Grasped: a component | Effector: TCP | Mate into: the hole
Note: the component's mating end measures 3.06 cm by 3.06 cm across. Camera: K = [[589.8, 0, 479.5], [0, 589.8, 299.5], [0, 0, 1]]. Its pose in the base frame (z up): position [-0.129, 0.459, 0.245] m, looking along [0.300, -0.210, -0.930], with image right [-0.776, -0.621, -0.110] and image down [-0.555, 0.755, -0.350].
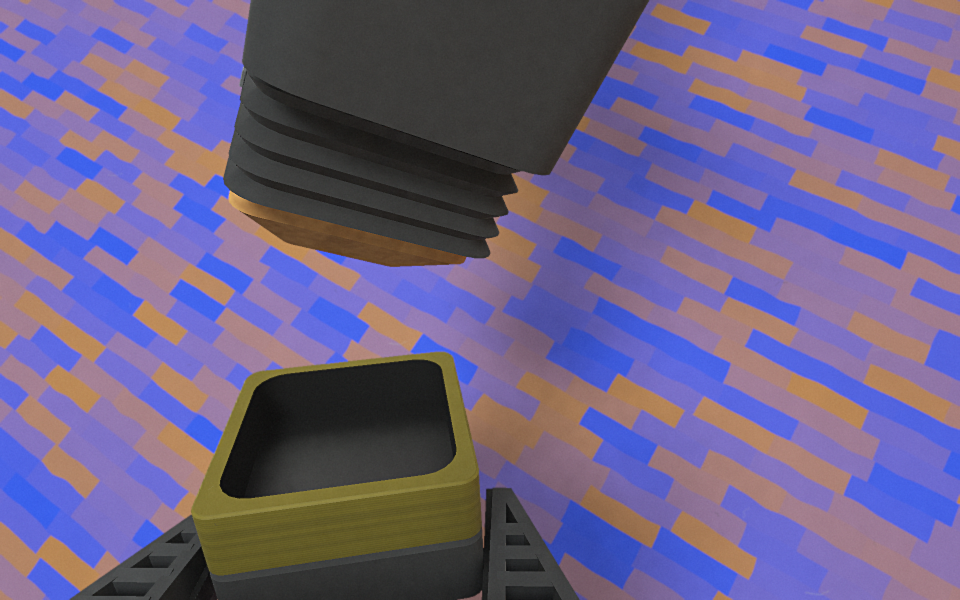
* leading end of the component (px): [337, 229]
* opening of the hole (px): [345, 416]
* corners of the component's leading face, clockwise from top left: [279, 192], [384, 220], [399, 269], [278, 241]
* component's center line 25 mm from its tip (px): [390, 60]
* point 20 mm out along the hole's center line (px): [328, 308]
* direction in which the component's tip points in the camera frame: [-0.38, 0.83, 0.41]
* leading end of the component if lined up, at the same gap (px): [316, 231]
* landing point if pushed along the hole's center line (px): [364, 414]
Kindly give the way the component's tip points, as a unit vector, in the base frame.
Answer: [-0.04, 0.77, -0.63]
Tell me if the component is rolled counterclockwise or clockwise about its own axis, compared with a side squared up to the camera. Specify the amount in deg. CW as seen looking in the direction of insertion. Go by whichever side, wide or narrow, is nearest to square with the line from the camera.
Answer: counterclockwise, 11°
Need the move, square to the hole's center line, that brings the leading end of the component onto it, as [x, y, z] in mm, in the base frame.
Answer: [2.1, 2.2, 0.6]
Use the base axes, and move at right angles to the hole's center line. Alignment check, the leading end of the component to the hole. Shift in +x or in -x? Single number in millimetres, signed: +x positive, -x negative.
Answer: 2.1
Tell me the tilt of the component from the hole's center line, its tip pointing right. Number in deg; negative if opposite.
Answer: -23
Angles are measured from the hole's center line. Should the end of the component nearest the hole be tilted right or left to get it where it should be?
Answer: right
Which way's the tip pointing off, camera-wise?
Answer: Away from the camera.
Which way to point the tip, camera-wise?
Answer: Toward the camera.
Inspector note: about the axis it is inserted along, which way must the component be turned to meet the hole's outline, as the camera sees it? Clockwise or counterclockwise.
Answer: clockwise
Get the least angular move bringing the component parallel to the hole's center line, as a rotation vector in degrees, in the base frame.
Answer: [-10, 14, 18]
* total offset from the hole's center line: 3.1 mm
